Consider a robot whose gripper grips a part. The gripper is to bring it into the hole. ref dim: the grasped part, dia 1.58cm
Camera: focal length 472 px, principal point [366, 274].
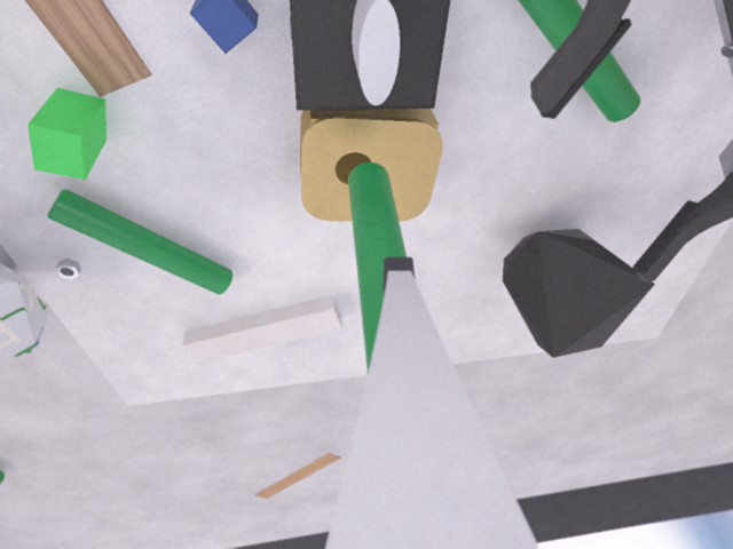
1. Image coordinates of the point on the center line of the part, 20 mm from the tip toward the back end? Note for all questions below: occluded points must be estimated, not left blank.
[373, 209]

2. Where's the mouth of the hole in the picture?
[354, 169]

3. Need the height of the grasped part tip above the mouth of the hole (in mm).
24.6

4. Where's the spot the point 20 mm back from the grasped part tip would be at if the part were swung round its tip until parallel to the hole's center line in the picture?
[375, 210]

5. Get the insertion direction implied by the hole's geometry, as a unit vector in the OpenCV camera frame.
[-0.12, -0.70, 0.71]

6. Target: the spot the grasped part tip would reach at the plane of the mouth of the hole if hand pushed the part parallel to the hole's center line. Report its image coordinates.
[361, 145]

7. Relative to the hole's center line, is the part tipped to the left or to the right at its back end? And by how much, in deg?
2° left

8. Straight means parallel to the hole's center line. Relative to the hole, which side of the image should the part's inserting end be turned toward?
Left

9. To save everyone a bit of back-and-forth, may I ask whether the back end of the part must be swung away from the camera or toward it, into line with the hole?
Away

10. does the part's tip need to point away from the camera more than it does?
no

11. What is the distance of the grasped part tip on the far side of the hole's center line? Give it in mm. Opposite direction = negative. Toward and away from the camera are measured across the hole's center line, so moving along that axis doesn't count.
-10.4

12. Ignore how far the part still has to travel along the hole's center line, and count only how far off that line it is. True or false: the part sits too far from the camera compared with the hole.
False

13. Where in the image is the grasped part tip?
[368, 178]
